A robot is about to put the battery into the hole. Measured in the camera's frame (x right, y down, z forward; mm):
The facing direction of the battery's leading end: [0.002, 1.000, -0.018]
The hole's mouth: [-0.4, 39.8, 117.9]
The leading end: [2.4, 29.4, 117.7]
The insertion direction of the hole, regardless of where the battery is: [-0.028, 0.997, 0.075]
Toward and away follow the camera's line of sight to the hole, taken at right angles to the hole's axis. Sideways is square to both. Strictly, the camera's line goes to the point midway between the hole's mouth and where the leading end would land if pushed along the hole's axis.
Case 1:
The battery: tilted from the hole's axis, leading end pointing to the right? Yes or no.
Yes

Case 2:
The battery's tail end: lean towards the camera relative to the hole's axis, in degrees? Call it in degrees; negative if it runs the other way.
-5

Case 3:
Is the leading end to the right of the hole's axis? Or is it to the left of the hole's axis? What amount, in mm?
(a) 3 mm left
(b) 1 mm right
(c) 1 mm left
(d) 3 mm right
d

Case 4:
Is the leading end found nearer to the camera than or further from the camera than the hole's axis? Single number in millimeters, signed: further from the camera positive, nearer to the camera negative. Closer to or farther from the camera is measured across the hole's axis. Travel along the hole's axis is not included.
1
